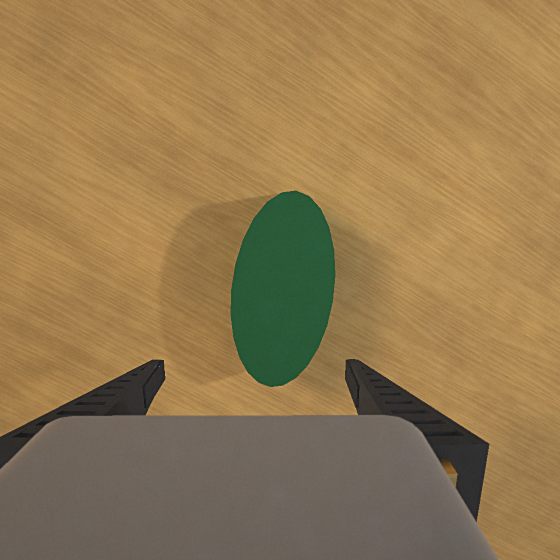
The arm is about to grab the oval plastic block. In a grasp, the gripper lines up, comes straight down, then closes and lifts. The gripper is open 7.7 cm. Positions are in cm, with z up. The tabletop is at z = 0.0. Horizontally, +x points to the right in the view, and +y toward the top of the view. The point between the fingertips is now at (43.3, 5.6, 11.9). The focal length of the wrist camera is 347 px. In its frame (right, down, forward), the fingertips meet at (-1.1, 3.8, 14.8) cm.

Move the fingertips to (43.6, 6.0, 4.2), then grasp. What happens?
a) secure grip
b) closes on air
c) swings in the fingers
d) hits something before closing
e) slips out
b

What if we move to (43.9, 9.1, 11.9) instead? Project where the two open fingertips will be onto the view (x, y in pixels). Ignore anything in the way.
(172, 289) and (363, 289)

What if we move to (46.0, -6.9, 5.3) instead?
(247, 486) and (357, 486)

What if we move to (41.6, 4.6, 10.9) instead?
(137, 378) and (304, 378)

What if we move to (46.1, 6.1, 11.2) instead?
(233, 350) and (406, 349)
